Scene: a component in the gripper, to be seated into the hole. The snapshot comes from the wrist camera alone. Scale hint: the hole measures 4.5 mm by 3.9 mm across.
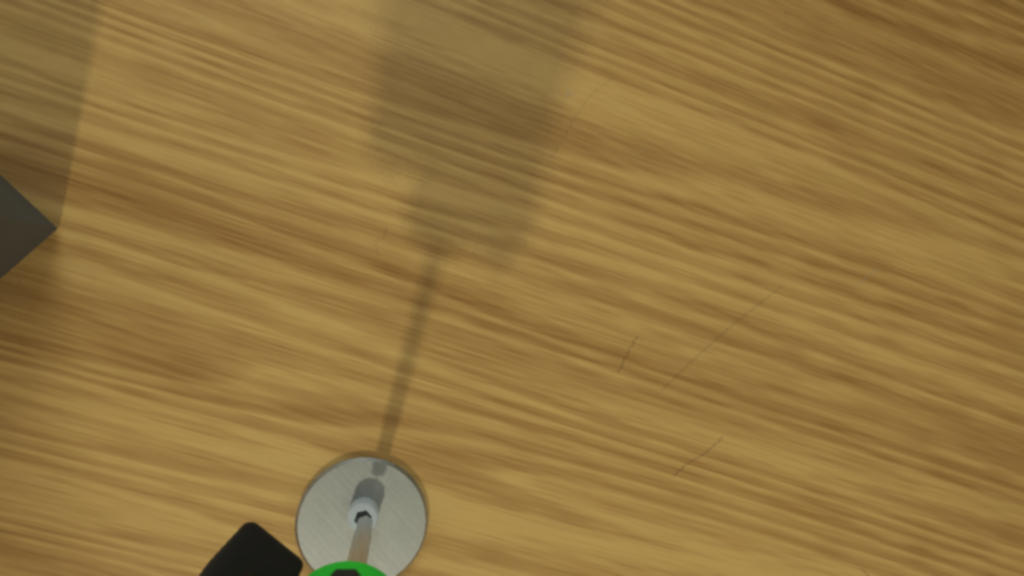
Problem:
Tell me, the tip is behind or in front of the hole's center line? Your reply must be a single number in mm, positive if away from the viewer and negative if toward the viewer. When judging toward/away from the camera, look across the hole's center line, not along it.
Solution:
-0.5
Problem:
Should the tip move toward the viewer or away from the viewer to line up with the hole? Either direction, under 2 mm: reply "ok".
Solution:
ok
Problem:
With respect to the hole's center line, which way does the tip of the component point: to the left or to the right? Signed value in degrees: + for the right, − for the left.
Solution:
2
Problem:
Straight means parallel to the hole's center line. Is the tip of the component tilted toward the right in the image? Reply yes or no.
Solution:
yes
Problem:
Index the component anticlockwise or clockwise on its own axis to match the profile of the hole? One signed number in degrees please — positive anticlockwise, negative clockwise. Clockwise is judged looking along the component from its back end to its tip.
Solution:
-8
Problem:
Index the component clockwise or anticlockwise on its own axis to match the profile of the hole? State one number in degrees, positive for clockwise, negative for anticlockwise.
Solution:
8
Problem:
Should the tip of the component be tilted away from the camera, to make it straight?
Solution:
No
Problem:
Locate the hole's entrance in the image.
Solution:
(363, 518)
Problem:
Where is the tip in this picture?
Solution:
(365, 523)
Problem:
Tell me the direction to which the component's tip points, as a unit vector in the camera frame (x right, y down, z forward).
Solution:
[-0.15, 0.06, 0.99]
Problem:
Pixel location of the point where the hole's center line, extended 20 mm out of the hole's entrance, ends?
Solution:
(361, 545)
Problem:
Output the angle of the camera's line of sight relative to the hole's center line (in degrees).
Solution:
17 degrees
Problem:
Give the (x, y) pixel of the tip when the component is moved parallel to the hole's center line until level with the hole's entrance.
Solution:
(365, 517)
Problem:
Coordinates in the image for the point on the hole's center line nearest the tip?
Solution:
(362, 525)
